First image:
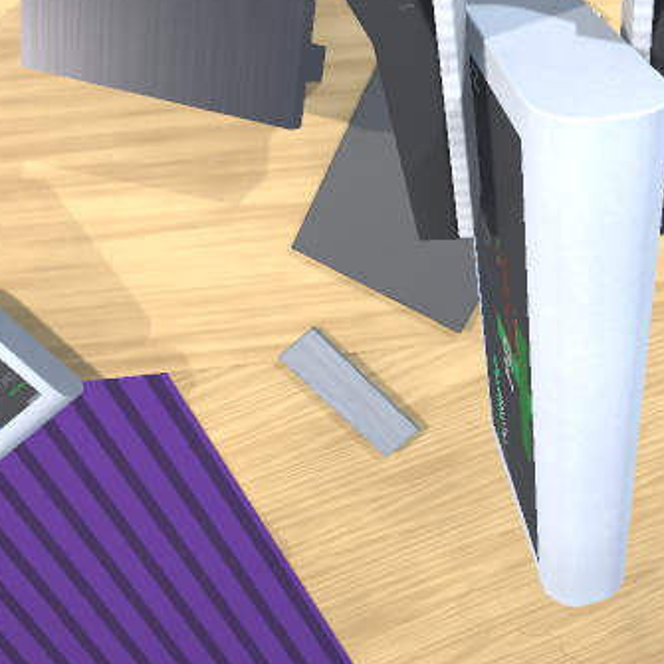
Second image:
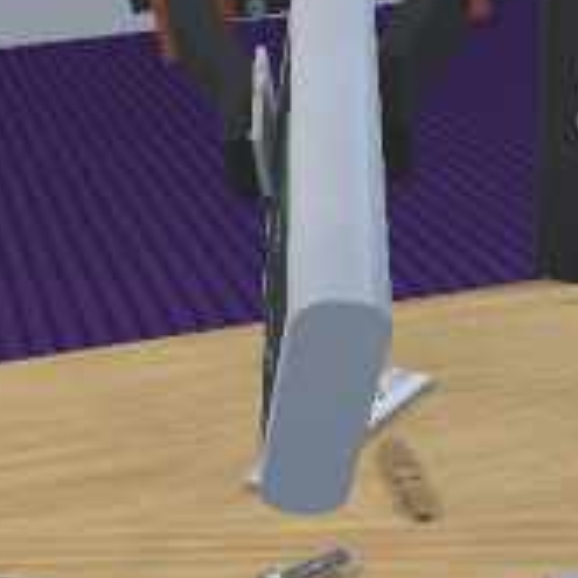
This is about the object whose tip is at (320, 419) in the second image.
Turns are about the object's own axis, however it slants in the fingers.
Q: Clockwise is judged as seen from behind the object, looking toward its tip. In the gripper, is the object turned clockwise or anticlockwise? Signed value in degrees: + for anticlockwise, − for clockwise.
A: 16

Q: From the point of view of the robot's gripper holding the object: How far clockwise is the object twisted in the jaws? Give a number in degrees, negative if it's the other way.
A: -16

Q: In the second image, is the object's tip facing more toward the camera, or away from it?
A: toward

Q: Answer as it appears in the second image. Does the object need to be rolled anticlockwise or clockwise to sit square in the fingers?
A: anticlockwise

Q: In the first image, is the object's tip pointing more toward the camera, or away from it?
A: away
